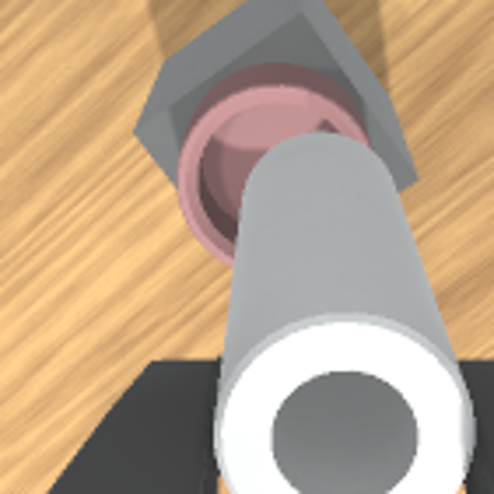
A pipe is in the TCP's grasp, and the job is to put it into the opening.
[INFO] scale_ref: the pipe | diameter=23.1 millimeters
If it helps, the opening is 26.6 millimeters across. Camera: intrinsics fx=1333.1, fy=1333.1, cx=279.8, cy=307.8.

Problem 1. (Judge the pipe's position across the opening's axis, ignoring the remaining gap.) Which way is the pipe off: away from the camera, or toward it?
toward

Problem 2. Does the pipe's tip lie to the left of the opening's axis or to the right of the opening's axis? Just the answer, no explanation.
Right

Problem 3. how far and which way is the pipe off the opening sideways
6.6 mm right

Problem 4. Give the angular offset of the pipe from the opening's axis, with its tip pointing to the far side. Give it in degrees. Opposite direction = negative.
3

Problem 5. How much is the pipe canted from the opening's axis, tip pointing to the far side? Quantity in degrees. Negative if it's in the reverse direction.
3
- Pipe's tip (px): (319, 209)
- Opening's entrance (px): (276, 183)
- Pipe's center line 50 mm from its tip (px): (331, 319)
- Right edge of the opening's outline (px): (356, 180)
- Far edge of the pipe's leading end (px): (322, 284)
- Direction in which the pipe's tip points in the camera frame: [0.00, -0.31, 0.95]
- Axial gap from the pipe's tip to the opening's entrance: 25.2 mm
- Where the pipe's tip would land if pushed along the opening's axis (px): (315, 164)
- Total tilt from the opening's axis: 3°
